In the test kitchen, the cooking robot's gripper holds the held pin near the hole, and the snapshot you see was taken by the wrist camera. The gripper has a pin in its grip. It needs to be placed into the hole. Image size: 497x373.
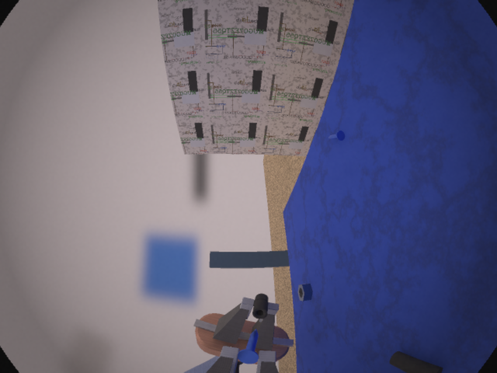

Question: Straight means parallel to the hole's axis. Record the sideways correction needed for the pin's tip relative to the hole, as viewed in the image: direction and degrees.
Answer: Left, 4°

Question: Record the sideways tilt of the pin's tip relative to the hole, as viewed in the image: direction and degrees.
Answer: Right, 4°

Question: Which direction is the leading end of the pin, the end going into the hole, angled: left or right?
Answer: right

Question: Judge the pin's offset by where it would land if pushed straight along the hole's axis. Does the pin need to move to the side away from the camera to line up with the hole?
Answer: No

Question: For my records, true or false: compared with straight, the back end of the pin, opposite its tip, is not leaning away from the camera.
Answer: True

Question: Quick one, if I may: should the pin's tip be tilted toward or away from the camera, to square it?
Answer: Toward

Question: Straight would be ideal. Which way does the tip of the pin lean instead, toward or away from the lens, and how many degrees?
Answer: Away from the lens, 10°
